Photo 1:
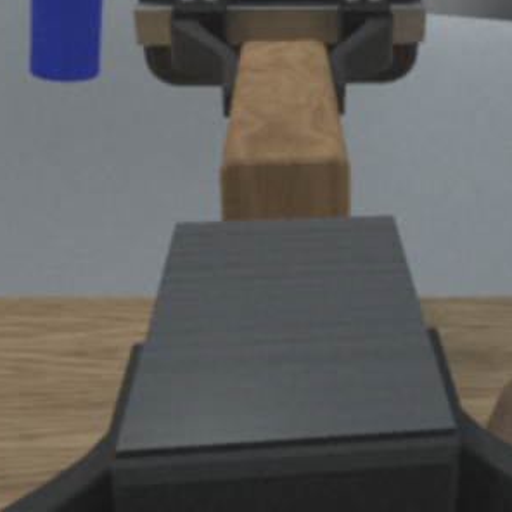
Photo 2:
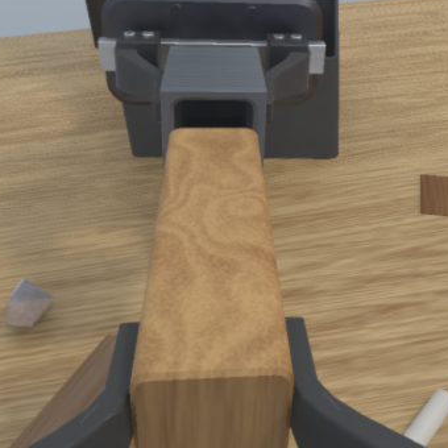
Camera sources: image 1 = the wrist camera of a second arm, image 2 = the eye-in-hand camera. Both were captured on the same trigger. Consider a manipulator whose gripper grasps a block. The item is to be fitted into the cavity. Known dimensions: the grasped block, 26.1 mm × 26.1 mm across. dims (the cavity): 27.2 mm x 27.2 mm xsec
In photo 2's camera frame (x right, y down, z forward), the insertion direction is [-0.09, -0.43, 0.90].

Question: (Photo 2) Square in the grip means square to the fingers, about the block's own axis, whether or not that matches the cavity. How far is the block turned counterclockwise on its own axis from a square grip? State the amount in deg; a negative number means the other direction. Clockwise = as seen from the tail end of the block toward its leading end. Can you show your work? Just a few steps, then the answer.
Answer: Across its leading end, its midline runs from (173, 166) to (253, 165)
Square in the fingers, that would run from (173, 166) to (253, 165)
So it's rolled about 0°
Final answer: 0
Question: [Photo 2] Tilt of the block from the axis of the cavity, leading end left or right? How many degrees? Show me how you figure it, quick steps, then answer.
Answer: Leading end at (213, 165)
50 mm back along its center line: (213, 278)
If it were straight, that would be at (213, 278)
The difference has a component of 0.2 px right
At about 4.49 px/mm, that's 0.2 / 4.49 = 0.0 mm
Its tail end leans asin(0.0 / 50) = 0° that way
Final answer: 0°
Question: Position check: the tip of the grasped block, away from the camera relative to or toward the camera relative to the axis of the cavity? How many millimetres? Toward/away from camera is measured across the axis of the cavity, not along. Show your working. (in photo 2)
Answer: Photo 2: leading end at (213, 165), cavity at (213, 138)
Photo 1: leading end at (286, 217), cavity at (287, 309)
Let g be the gap along the axis, d the offset away from photo 2's camera, and s the offset to the right in photo 2
s ≈ 0.0 mm
In photo 2 it looks 8.4 mm out along the axis: 0.46 g + 0.89 d = 8.4
In photo 1 it looks 17.7 mm out along the axis: 0.59 g - 0.81 d = 17.7
Solving: g = 25.1 mm, d = -3.5 mm
Final answer: 3.5 mm toward
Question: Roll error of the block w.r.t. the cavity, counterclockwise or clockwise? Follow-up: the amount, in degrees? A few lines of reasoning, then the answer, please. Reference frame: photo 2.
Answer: Across its leading end, its midline runs from (173, 166) to (253, 165)
Matched to the cavity, that would run from (173, 166) to (253, 165)
So it's rolled about 0°
Final answer: 0°
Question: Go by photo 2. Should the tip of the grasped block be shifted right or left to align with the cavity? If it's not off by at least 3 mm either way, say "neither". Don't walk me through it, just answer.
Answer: neither
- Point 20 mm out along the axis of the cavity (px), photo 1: (286, 247)
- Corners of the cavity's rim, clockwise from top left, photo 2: (173, 101), (254, 102), (251, 171), (175, 172)
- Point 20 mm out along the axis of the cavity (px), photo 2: (213, 167)
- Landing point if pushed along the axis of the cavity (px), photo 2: (213, 128)
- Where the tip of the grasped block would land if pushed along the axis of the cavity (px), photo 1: (287, 291)
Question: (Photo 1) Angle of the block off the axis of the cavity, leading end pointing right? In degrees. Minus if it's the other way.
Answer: 0
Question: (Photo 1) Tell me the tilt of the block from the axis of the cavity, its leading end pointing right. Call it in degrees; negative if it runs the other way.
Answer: 0
